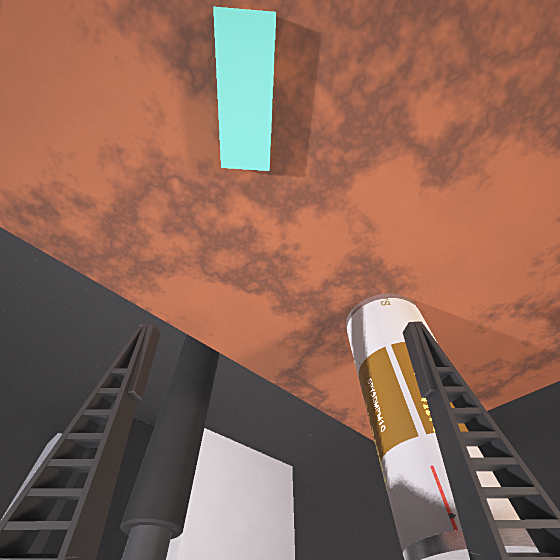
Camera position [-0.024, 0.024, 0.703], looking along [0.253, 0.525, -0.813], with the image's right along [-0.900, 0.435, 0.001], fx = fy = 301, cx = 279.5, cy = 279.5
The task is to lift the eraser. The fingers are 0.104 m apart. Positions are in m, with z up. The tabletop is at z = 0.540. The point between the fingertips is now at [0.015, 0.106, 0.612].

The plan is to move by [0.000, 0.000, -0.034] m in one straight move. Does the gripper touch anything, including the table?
Yes.
